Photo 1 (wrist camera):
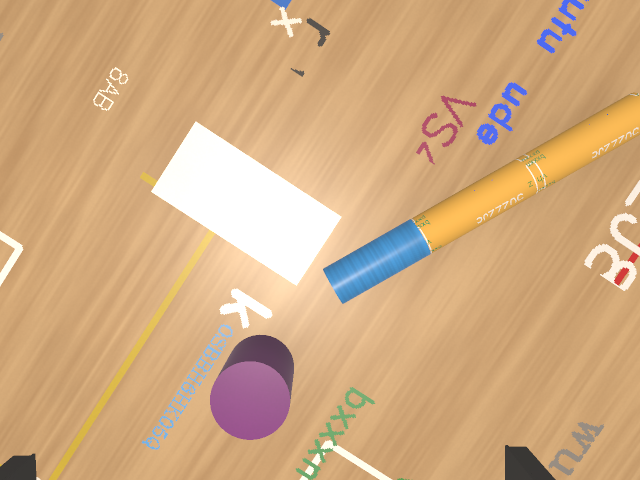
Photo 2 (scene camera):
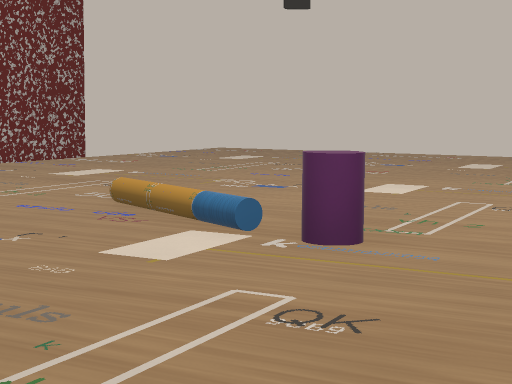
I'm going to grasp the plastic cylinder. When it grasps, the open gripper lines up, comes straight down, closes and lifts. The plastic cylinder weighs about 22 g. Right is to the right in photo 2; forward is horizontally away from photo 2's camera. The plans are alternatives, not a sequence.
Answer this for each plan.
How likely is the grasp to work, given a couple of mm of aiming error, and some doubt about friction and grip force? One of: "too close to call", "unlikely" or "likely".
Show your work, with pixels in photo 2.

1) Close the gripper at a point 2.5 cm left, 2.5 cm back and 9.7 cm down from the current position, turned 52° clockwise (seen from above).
Open fingertips: [163, 224] and [336, 204]
Their height above the table: 1.4 cm
Way in: clear.
The fingers overlap it by 2.6 cm from their tips.
They only catch its edge, so the first finger pushes it aside.
Answer: unlikely

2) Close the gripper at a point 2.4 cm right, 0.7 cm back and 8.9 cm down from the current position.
Open fingertips: [341, 183] and [397, 206]
Their height above the table: 2.1 cm
Way in: clear.
The fingers overlap it by 1.9 cm from their tips.
They meet a corner or a slope.
That's too steep for friction to hold.
Answer: unlikely

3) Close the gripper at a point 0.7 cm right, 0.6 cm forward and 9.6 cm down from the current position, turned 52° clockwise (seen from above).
Open fingertips: [246, 213] and [392, 196]
Their height above the table: 1.4 cm
Way in: clear.
The fingers overlap it by 2.6 cm from their tips.
They meet a corner or a slope.
That's too steep for friction to hold.
Answer: unlikely

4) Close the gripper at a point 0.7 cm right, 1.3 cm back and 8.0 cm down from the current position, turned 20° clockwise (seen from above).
Open fingertips: [310, 184] and [345, 166]
Their height above the table: 3.0 cm
Way in: clear.
The fingers overlap it by 1.0 cm from their tips.
Width at the pads: 2.7 cm
Once gripped, the pads press on it head-on.
Weight: about 22 g
Center of mass: [333, 196], 0.1 cm horizontally from the middle of where it's gripped
The pads can hold that.
Answer: likely

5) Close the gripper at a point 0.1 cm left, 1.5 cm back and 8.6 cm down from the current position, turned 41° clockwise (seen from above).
Open fingertips: [244, 197] and [366, 180]
Their height above the table: 2.4 cm
Way in: clear.
The fingers overlap it by 1.6 cm from their tips.
Width at the pads: 2.7 cm
Once gripped, the pads press on it head-on.
Weight: about 22 g
Center of mass: [333, 196], 0.6 cm horizontally from the middle of where it's gripped
The pads can hold that.
Answer: likely

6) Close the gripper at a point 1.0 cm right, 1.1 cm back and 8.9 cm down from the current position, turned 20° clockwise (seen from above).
Open fingertips: [316, 205] and [350, 182]
Their height above the table: 2.2 cm
Way in: clear.
The fingers overlap it by 1.8 cm from their tips.
Width at the pads: 2.7 cm
Once gripped, the pads press on it head-on.
Weight: about 22 g
Center of mass: [333, 196], 0.1 cm horizontally from the middle of where it's gripped
The pads can hold that.
Answer: likely

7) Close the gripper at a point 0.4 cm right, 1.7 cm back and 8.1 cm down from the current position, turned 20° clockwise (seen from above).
Open fingertips: [303, 186] and [340, 168]
Their height above the table: 2.9 cm
Way in: clear.
The fingers overlap it by 1.0 cm from their tips.
Width at the pads: 2.7 cm
Once gripped, the pads press on it head-on.
Weight: about 22 g
Center of mass: [333, 196], 0.3 cm horizontally from the middle of where it's gripped
The pads can hold that.
Answer: likely

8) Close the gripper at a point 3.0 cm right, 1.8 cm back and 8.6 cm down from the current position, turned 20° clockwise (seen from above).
Open fingertips: [373, 202] and [393, 180]
Their height above the table: 2.4 cm
Way in: clear.
Between the pads: nothing. They close 0.2 cm to the side of it.
Answer: unlikely
